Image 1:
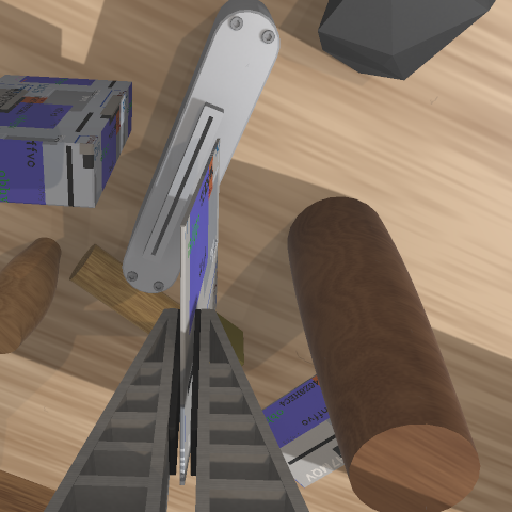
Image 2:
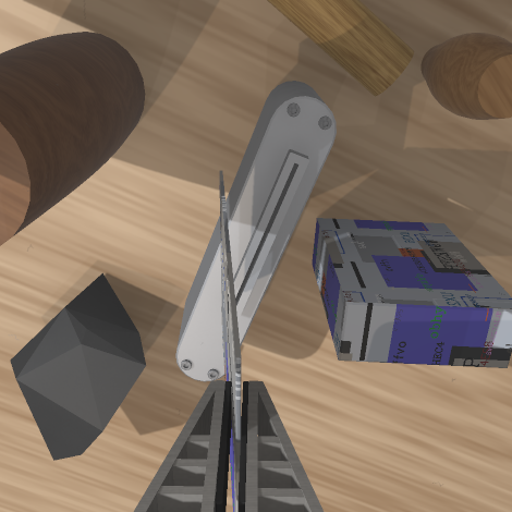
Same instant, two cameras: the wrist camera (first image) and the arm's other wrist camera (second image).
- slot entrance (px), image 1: (180, 189)
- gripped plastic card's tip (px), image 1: (216, 225)
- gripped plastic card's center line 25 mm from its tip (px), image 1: (210, 252)
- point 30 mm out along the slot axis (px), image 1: (173, 227)
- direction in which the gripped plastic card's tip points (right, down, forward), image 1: [0.14, -0.33, 0.93]
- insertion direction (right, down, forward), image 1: [0.08, -0.45, 0.89]
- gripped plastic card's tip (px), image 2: (222, 257)
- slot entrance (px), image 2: (262, 241)
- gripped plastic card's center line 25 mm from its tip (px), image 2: (225, 302)
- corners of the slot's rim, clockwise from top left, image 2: (293, 165), (297, 167), (235, 309), (231, 308)
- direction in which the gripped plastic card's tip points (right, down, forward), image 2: [-0.03, -0.54, 0.84]
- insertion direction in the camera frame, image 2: [0.03, -0.43, 0.90]
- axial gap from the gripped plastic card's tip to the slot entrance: 22 mm
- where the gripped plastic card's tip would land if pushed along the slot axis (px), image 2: (223, 233)
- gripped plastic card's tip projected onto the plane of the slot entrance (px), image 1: (217, 197)

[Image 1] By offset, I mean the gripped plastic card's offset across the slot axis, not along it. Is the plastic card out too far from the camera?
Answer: Yes

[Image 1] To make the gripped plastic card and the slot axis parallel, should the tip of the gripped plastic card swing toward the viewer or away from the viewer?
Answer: toward

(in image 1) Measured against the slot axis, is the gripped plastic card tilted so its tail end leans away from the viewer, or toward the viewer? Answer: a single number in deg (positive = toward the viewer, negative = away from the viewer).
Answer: 7

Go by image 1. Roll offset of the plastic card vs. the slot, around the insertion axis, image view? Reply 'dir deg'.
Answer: ccw 22

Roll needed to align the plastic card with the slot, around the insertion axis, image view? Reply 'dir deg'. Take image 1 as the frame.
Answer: cw 22
